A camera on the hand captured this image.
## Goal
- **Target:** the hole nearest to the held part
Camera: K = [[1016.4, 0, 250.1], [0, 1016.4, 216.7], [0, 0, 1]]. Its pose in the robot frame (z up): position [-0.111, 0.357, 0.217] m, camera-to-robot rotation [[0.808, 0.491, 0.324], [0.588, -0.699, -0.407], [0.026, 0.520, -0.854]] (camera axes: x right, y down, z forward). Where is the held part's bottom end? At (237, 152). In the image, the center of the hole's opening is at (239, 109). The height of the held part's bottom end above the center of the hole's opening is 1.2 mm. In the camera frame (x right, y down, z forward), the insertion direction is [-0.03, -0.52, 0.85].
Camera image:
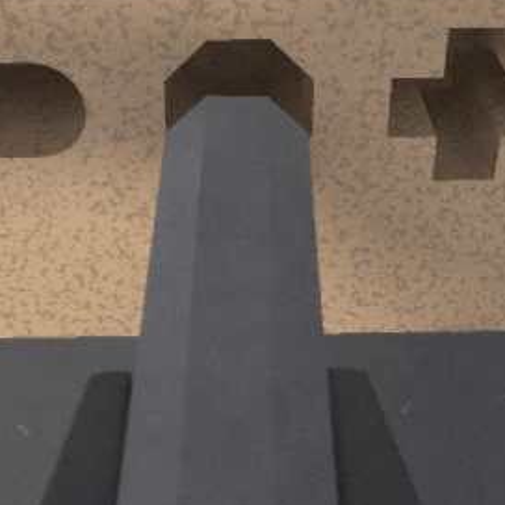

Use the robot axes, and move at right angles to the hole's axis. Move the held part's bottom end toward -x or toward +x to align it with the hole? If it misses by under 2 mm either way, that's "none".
-x
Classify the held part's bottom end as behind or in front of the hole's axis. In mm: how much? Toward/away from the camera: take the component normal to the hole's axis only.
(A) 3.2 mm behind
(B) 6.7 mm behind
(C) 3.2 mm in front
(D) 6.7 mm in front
B
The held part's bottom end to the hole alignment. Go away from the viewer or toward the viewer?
toward
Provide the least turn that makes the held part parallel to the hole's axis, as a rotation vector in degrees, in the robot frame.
[-6, -2, 0]
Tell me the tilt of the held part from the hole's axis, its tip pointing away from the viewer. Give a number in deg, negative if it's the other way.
-6
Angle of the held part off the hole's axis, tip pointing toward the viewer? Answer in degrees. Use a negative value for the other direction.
6
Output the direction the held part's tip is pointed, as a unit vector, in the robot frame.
[-0.04, 0.10, -0.99]
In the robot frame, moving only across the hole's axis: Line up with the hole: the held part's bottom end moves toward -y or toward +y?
+y
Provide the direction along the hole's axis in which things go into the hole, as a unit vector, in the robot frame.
[0.00, 0.00, -1.00]
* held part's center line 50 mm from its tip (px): (231, 396)
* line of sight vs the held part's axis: 33 deg
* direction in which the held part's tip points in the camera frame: [0.00, -0.60, 0.80]
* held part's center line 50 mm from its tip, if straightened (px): (243, 363)
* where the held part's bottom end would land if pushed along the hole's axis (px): (237, 149)
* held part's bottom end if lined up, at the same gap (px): (239, 112)
